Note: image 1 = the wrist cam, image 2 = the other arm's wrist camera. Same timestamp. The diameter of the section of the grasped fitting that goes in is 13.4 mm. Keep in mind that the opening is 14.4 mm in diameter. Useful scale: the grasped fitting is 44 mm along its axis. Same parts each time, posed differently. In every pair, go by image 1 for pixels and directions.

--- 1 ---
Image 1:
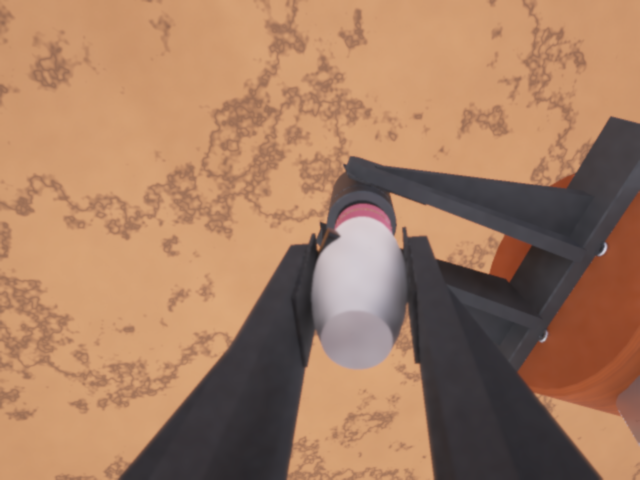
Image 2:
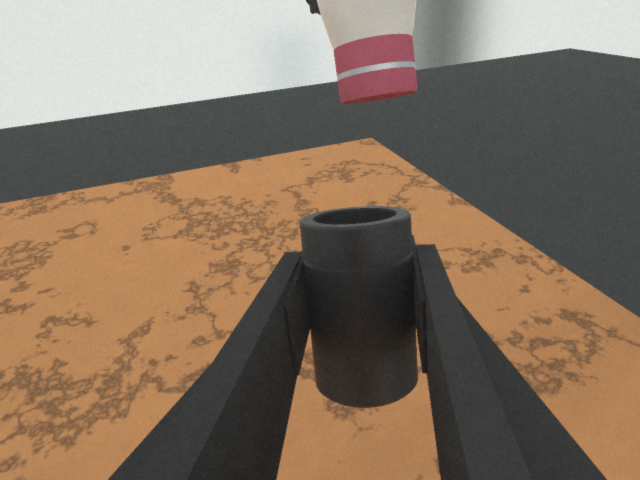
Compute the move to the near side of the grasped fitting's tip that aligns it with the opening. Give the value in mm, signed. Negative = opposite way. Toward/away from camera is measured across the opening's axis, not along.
-6
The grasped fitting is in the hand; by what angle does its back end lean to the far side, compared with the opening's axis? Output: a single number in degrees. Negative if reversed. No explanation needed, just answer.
+2.9
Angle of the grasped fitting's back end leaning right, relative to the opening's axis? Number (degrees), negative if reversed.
-2.1
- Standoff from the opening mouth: 20 mm

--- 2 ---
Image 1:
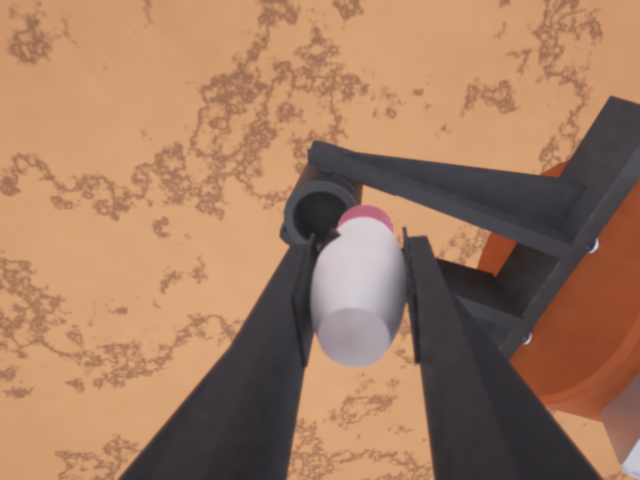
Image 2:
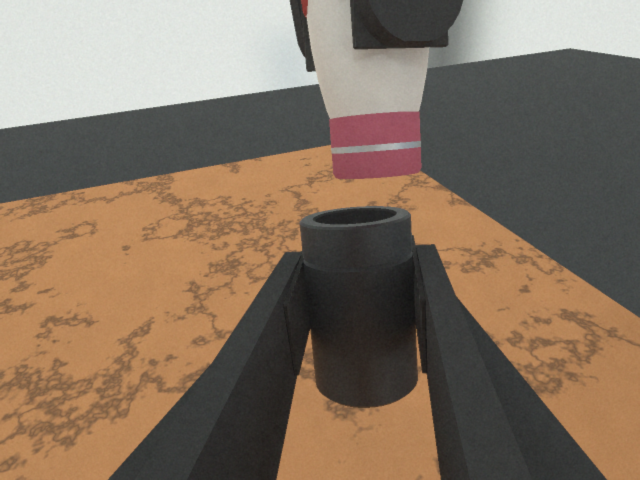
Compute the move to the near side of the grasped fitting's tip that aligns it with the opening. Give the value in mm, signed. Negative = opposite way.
-2
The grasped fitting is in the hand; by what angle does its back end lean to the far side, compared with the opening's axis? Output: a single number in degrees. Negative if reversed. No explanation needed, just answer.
-0.7
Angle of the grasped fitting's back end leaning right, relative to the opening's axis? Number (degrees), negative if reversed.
-1.4
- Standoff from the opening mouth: 8 mm

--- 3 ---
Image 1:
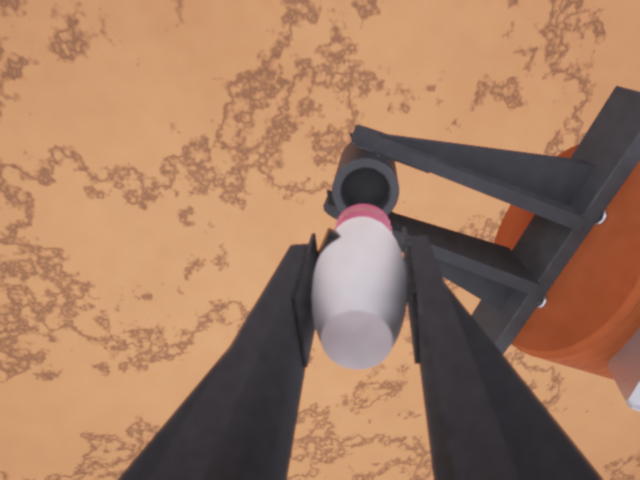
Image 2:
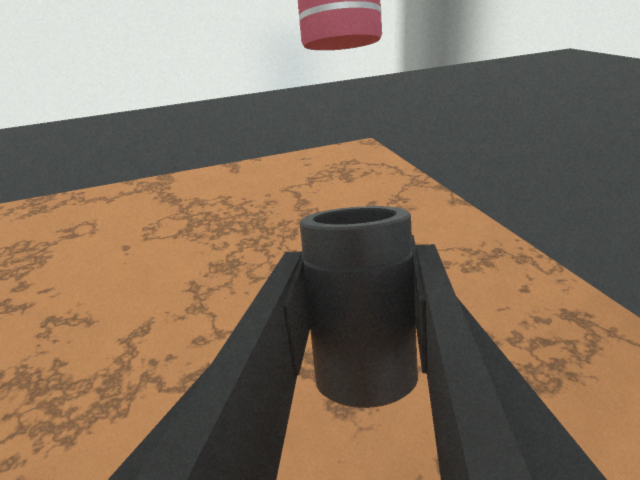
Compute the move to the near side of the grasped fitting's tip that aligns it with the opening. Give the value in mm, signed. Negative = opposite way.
0
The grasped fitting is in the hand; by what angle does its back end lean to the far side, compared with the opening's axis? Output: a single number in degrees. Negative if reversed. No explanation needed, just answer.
0.0
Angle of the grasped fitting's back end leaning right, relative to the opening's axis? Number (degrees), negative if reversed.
0.0
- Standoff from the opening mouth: 29 mm

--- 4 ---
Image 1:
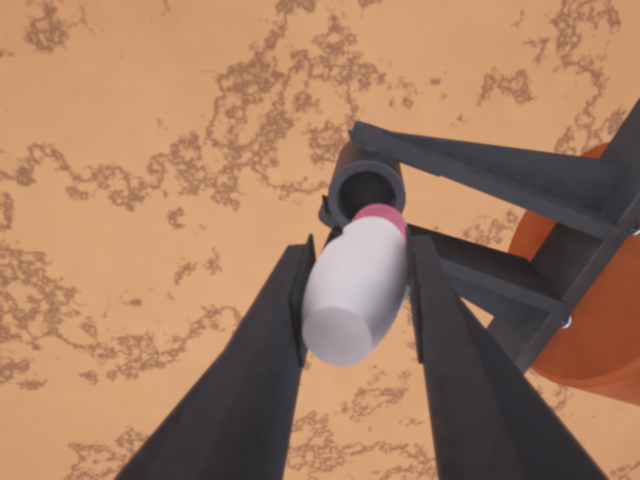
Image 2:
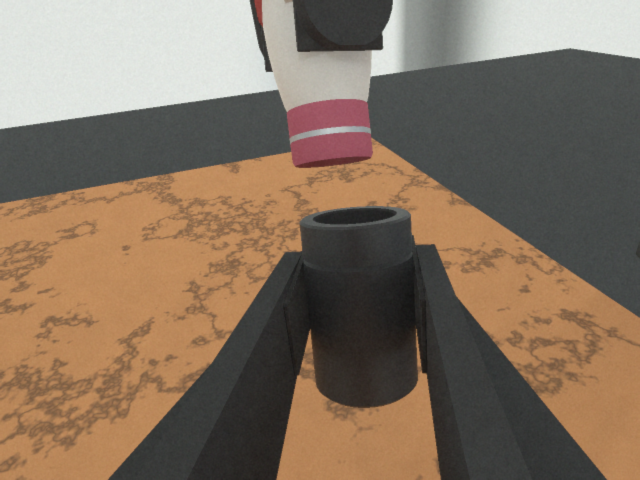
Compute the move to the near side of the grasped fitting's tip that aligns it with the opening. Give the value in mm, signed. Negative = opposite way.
+4
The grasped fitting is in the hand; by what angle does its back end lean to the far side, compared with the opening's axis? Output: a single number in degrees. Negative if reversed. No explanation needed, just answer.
-0.8
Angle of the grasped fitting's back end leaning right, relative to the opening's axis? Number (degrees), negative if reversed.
-9.1
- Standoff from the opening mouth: 10 mm
